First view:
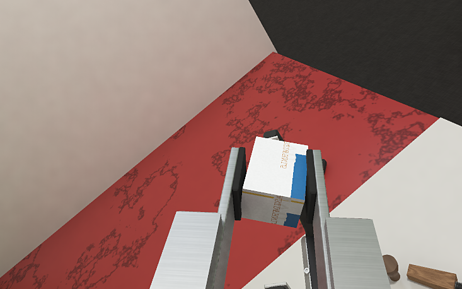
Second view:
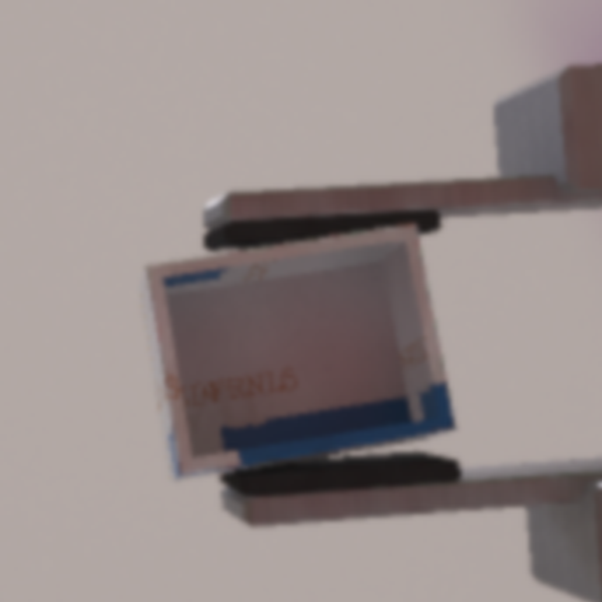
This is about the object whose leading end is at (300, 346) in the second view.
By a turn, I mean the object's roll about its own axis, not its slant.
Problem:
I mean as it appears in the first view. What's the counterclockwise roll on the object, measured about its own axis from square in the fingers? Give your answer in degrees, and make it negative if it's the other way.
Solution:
-5
